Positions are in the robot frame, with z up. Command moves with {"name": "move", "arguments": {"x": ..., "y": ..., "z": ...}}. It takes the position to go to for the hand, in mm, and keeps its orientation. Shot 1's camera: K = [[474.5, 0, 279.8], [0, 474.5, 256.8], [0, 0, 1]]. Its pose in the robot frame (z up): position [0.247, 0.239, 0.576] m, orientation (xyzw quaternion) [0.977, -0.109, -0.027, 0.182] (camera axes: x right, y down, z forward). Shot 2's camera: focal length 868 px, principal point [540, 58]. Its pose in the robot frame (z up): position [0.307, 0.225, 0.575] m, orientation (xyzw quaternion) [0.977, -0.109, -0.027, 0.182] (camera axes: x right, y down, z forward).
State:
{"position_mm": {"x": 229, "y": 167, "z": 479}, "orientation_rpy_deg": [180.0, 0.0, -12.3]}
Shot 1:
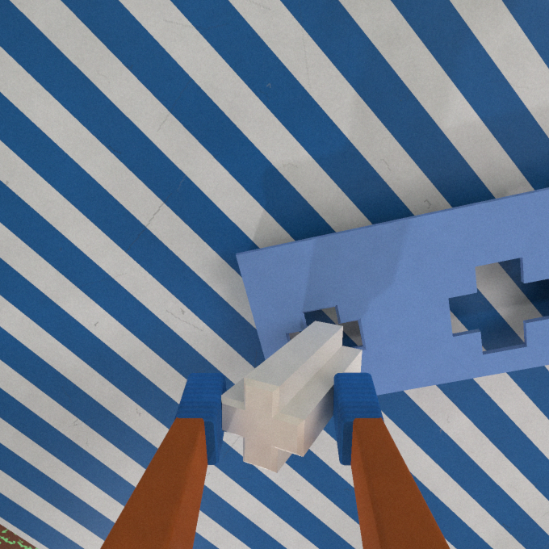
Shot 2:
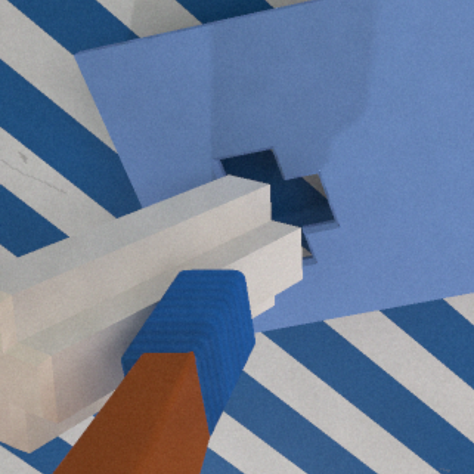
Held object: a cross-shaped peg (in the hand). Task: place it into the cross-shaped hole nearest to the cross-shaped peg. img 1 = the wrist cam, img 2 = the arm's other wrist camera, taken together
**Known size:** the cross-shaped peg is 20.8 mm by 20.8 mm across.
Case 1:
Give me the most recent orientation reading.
[180.0, 0.0, -12.3]
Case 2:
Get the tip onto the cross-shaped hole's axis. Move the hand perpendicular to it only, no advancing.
{"name": "move", "arguments": {"x": 229, "y": 168, "z": 479}}
